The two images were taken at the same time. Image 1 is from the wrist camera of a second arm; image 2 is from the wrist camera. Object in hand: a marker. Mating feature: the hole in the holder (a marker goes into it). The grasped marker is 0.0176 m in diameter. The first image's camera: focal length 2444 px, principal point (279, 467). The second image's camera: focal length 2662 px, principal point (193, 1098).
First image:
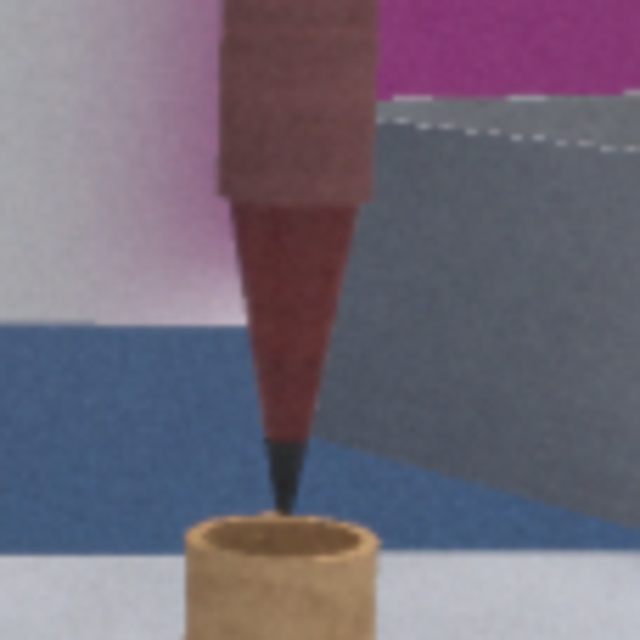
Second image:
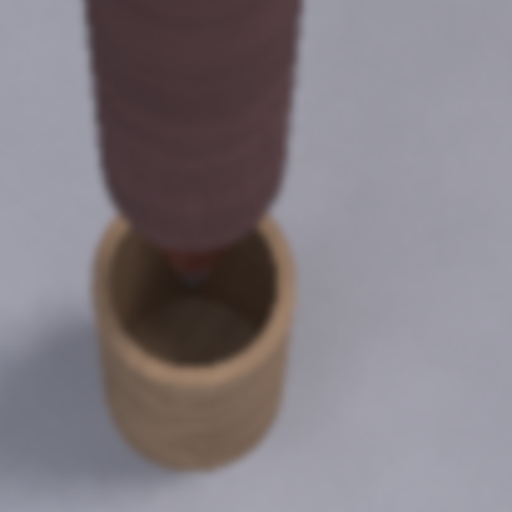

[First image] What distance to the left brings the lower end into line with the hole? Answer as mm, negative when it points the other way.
0.1
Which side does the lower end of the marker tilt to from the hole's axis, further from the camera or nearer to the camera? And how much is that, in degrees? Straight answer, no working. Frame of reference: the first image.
0 degrees
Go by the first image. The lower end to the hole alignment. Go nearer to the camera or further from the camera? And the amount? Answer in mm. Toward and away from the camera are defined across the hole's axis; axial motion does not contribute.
Further, 0.2 mm
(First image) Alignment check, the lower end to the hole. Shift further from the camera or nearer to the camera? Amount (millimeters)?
Further, 0.2 mm
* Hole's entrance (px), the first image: (282, 537)
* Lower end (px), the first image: (284, 514)
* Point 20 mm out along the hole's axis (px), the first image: (288, 368)
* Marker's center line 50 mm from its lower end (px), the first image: (298, 79)
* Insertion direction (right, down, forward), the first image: [-0.03, 0.98, 0.22]
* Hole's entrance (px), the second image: (193, 283)
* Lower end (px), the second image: (193, 276)
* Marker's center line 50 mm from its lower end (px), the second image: (193, 105)
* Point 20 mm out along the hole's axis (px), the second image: (193, 223)
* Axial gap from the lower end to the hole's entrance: 2.8 mm
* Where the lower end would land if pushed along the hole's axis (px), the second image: (193, 284)
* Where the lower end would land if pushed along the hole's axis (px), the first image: (283, 538)
